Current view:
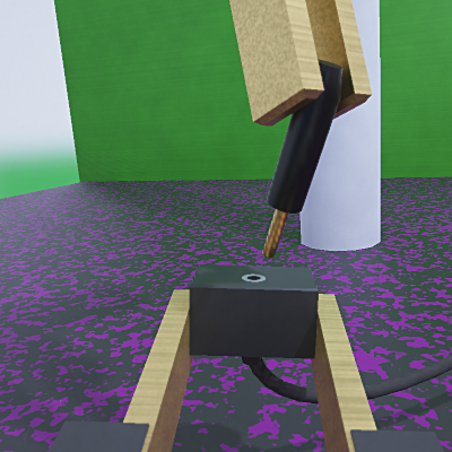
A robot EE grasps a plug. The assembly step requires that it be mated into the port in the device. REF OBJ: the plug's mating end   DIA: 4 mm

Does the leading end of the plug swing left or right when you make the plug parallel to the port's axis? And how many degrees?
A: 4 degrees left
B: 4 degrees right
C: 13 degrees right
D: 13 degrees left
C
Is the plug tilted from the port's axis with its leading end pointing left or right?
Left
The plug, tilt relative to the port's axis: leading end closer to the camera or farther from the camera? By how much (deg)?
Farther, 17 degrees
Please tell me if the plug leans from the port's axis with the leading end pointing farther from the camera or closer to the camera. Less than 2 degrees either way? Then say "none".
Farther
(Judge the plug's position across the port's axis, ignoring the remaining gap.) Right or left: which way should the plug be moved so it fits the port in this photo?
left
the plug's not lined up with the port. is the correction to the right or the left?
to the left
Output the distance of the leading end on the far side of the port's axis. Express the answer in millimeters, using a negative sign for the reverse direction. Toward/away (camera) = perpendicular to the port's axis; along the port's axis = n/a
1
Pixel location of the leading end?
(268, 255)
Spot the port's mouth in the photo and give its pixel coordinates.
(253, 278)
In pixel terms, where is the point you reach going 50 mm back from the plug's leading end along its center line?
(319, 93)
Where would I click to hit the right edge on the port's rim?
(260, 278)
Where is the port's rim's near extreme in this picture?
(253, 280)
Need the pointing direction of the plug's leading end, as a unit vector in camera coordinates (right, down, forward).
[-0.25, 0.84, 0.48]
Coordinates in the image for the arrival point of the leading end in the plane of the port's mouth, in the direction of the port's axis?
(267, 277)
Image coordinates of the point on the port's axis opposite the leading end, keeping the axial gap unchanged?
(254, 255)
